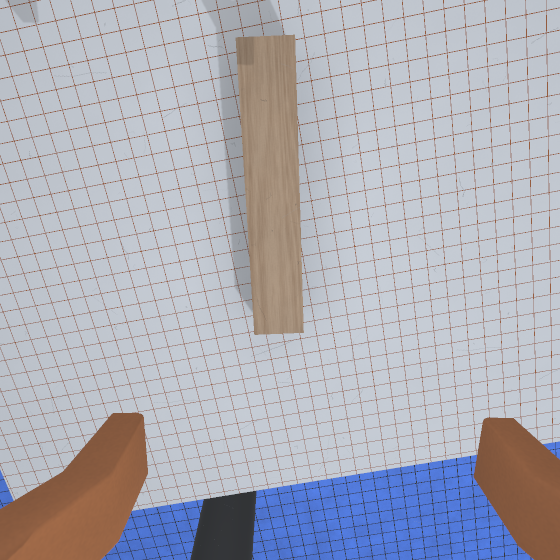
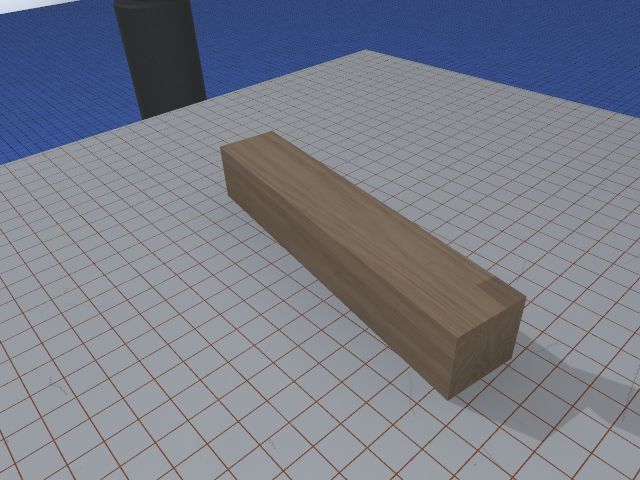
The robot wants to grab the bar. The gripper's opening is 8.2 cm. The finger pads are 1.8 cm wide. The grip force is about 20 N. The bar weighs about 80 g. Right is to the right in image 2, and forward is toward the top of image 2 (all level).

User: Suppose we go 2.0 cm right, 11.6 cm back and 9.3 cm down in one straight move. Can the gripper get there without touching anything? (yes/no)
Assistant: yes
